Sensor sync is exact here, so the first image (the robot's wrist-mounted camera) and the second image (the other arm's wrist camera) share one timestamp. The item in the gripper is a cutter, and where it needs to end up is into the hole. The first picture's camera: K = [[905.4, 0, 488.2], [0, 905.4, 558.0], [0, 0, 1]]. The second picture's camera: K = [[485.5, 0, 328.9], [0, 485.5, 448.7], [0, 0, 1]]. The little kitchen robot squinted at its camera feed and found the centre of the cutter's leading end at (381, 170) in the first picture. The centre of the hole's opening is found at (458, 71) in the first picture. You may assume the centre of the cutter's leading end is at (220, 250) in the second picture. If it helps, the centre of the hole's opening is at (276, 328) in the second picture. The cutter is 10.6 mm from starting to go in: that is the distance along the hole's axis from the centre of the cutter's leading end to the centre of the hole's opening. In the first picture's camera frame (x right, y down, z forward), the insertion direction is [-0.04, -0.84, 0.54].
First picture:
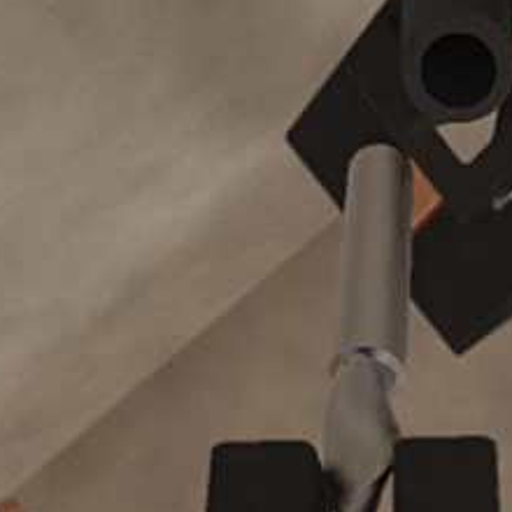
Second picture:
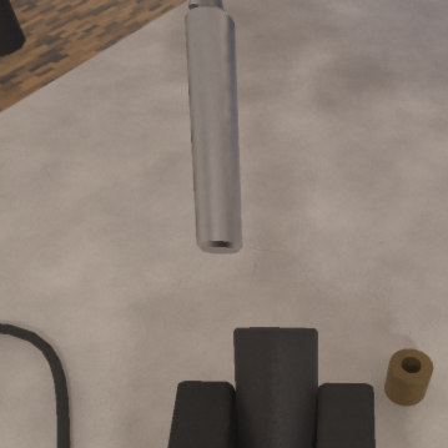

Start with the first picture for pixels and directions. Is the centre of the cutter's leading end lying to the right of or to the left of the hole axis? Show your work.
Leading end at (381, 170), hole at (458, 71)
Gap along the axis ≈ 10.6 mm
Pushed straight in, it lands at (384, 108)
Its miss has a component of 74.3 px left
Scale that way ≈ 9.72 px/mm
Offset = 74.3 / 9.72 = 7.6 mm
=> Left
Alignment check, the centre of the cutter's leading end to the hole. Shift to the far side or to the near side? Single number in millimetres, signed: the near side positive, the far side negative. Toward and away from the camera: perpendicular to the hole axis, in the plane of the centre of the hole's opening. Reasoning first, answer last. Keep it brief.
The first picture: leading end at (381, 170), hole at (458, 71)
The second picture: leading end at (220, 250), hole at (276, 328)
Let g be the gap along the axis, d the offset away from the first picture's camera, and s the offset to the right in the first picture
s ≈ -7.6 mm
In the first picture it looks 8.4 mm out along the axis: 0.49 g + 0.87 d + 0.07 s = 8.4
In the second picture it looks 10.5 mm out along the axis: 1.0 g + 0.01 d + 0.02 s = 10.5
Solving: g = 10.6 mm, d = 4.3 mm
=> +4.3
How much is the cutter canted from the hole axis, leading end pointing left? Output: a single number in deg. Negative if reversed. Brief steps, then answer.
Leading end at (381, 170)
30 mm back along its center line: (365, 396)
If it were straight, that would be at (372, 398)
The difference has a component of 7.0 px left
At about 12.49 px/mm, that's 7.0 / 12.49 = 0.6 mm
Its back end leans asin(0.6 / 30) = 1° that way, so its leading end points right
=> -1
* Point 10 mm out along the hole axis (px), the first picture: (460, 129)
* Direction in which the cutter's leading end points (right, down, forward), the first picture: [-0.02, -0.84, 0.54]
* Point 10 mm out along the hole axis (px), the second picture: (274, 251)
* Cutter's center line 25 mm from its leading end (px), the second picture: (211, 46)
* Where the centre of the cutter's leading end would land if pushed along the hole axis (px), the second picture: (223, 328)
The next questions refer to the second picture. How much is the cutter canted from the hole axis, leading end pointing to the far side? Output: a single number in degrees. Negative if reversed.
-1
